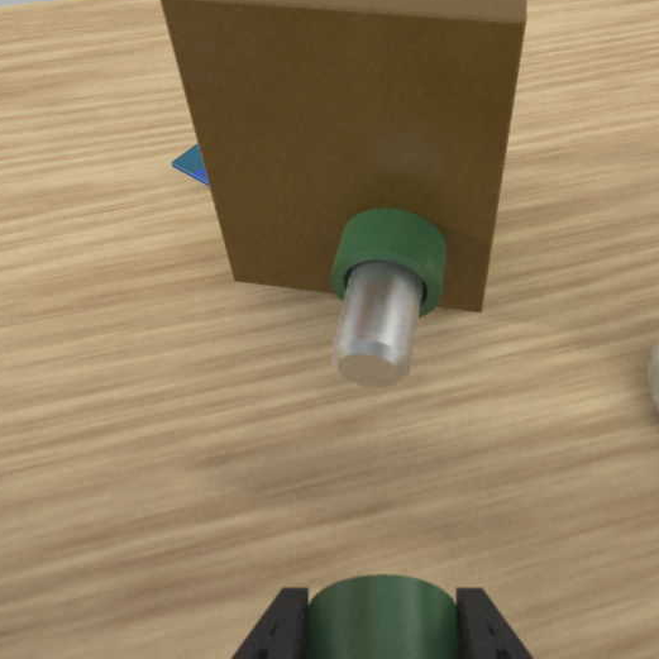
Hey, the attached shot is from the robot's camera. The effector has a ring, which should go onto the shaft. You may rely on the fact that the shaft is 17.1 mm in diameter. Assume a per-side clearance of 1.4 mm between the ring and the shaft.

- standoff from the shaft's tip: 38 mm
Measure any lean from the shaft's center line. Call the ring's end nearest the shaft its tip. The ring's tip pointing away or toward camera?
away
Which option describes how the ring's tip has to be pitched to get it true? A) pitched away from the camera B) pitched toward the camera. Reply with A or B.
B
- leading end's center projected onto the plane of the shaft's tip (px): [410, 407]
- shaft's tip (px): [368, 371]
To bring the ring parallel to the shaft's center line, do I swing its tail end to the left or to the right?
left
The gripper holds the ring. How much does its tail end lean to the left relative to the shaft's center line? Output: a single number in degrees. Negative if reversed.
-9
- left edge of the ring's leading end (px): [308, 605]
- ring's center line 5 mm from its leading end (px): [382, 642]
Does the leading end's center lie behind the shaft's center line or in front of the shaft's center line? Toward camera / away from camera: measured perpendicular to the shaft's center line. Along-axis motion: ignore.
behind
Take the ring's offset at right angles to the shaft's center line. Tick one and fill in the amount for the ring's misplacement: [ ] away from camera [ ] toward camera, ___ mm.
Away from camera, 12 mm
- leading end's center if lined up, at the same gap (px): [327, 576]
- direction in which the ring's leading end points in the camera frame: [0.00, -0.56, 0.83]
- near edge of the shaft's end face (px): [370, 354]
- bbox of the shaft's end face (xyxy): [337, 353, 399, 388]
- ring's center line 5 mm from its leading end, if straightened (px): [377, 643]
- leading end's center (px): [382, 609]
